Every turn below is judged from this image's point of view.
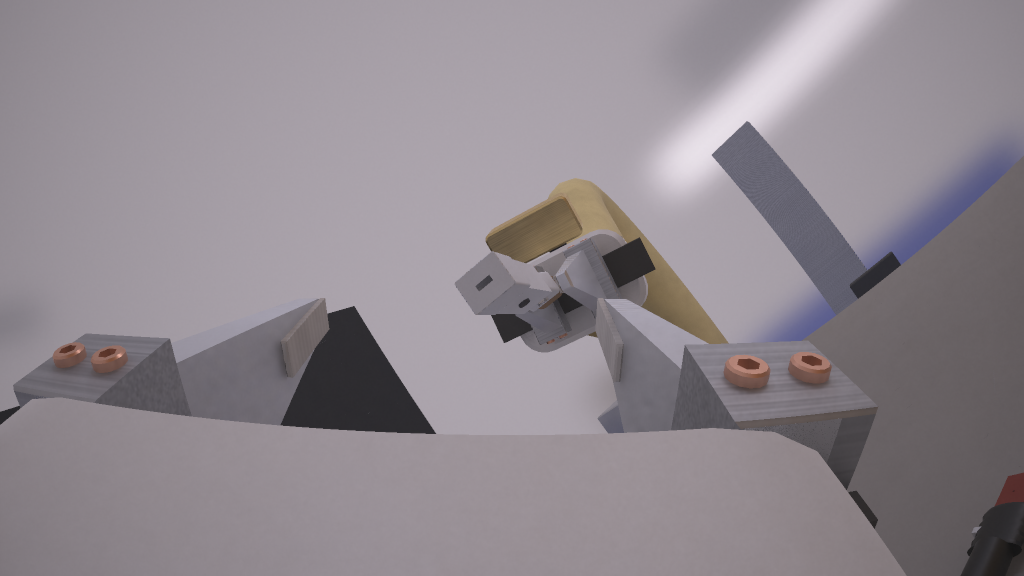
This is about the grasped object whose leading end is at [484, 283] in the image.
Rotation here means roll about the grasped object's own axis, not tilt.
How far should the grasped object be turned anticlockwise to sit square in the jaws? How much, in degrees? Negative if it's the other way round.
-12
